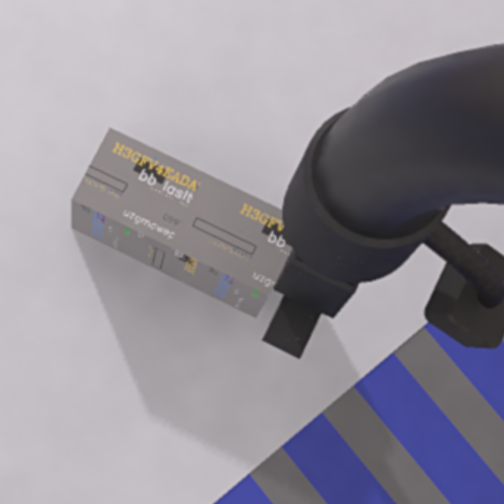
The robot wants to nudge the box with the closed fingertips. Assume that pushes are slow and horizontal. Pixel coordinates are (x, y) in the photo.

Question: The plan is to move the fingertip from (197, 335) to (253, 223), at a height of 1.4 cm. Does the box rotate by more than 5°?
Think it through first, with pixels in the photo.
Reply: In the photo, it goes mostly up.
The center of mass is at (184, 224). Projected to the push's height, it's at (182, 231).
The push's line passes right of the center of mass.
Pushing up, right of the center of mass, turns it counterclockwise.
Answer: Yes
